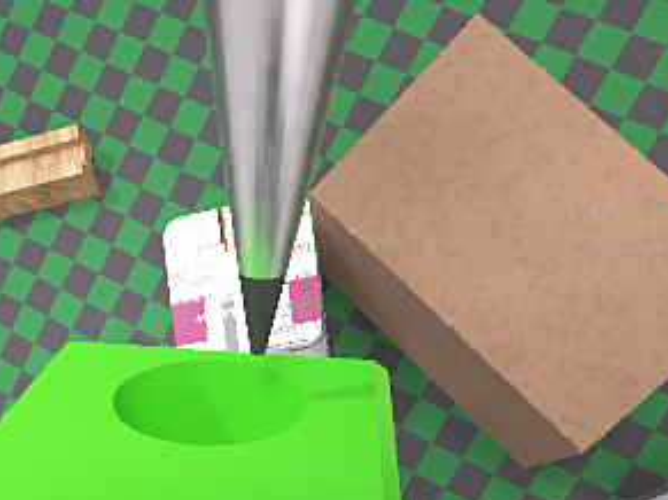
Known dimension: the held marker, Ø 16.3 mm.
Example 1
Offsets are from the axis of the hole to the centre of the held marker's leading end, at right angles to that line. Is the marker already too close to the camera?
Yes
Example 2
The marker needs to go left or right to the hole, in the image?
Left
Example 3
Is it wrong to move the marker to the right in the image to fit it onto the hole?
Yes
